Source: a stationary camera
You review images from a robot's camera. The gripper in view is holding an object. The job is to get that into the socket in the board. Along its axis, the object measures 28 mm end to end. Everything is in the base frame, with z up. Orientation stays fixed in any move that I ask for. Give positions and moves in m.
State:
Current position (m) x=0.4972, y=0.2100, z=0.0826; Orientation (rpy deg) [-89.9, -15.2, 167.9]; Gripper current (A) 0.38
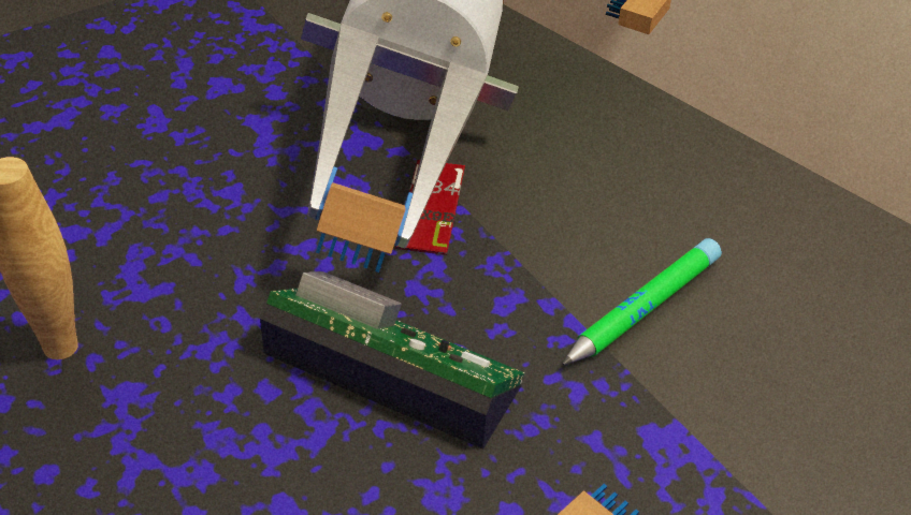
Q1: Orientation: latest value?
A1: [-89.9, -15.2, 167.9]
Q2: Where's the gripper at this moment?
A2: x=0.4972, y=0.2100, z=0.0826
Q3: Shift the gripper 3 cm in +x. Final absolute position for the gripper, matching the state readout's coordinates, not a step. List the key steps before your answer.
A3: Now at x=0.4972, y=0.2100, z=0.0826
Move by x=0.0300, y=0.0000, z=0.0000
x: 0.4972 + 0.0300 = 0.5272
y: 0.2100 + 0.0000 = 0.2100
z: 0.0826 + 0.0000 = 0.0826
Answer: x=0.5272, y=0.2100, z=0.0826
